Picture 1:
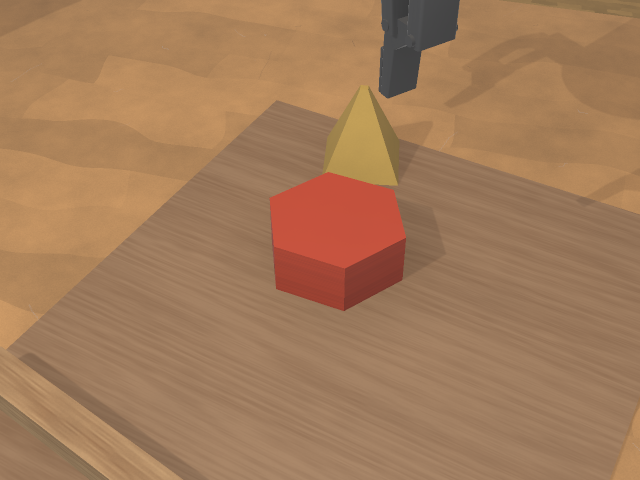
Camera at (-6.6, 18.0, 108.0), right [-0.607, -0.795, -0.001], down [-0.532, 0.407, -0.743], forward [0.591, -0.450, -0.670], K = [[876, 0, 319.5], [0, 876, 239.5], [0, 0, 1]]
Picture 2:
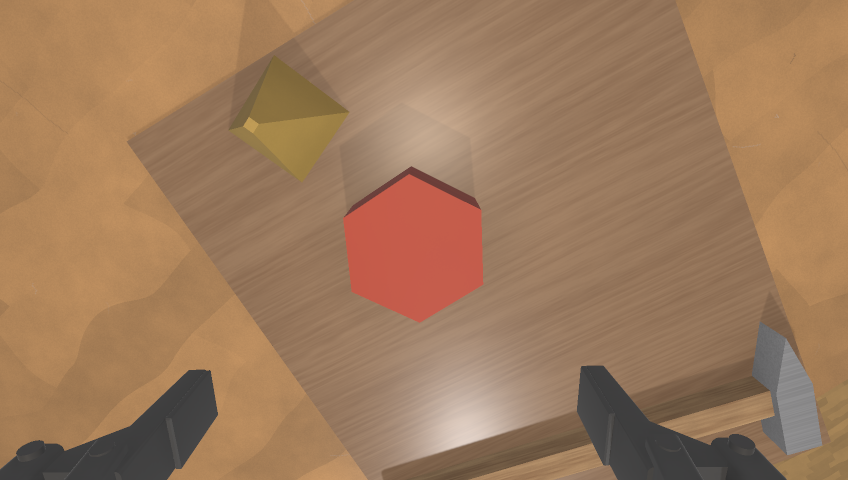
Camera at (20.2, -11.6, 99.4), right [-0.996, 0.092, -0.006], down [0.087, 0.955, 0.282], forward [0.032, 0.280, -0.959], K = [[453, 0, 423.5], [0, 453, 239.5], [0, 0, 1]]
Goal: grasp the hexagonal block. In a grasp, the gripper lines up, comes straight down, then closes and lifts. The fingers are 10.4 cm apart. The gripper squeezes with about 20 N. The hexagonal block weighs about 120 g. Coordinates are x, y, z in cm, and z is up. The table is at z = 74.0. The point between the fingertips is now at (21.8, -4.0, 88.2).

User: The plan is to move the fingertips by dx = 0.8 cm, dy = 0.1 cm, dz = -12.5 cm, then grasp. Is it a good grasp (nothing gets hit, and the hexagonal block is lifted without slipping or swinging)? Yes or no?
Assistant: Yes

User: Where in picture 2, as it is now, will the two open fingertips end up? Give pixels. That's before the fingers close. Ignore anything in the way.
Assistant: (302, 259) and (490, 256)

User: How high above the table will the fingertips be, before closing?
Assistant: 1.7 cm
